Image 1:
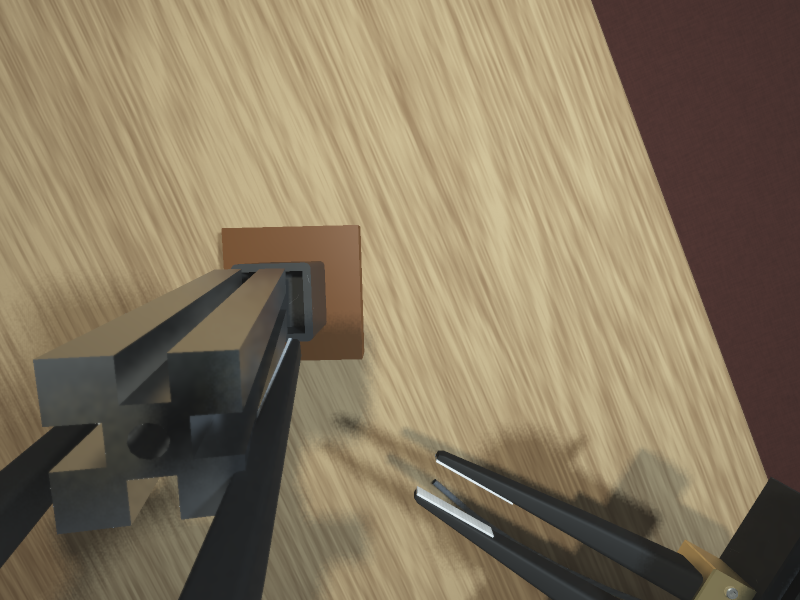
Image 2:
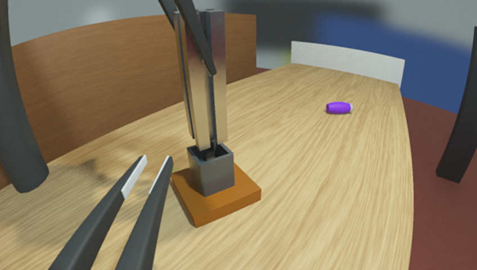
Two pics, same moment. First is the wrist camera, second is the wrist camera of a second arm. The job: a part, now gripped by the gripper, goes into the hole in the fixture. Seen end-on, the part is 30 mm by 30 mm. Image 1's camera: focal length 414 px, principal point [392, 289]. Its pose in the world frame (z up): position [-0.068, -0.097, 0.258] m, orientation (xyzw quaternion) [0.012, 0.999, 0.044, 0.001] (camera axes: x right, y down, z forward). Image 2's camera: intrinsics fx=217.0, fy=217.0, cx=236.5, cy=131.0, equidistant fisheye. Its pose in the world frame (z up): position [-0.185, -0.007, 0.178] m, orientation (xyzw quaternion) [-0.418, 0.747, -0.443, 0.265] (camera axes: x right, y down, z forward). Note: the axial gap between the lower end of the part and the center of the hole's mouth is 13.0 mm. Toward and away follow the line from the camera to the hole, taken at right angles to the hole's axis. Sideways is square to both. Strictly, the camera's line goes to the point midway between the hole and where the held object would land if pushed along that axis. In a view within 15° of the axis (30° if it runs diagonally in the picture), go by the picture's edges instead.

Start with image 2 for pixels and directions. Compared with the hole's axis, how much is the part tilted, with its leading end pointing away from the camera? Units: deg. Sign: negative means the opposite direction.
12

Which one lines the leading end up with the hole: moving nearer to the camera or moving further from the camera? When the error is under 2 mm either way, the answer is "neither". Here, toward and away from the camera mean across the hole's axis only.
nearer
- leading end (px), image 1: [252, 301]
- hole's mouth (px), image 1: [272, 303]
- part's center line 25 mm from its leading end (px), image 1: [243, 313]
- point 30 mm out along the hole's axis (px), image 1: [251, 311]
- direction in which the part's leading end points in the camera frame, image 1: [-0.19, -0.16, 0.97]
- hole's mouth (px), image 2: [209, 150]
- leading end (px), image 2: [207, 137]
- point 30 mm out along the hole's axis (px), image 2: [206, 124]
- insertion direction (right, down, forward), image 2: [0.02, 0.88, 0.47]
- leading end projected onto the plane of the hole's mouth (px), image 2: [209, 147]
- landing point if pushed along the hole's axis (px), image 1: [261, 298]

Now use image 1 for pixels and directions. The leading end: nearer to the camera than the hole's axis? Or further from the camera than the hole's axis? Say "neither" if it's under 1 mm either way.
further
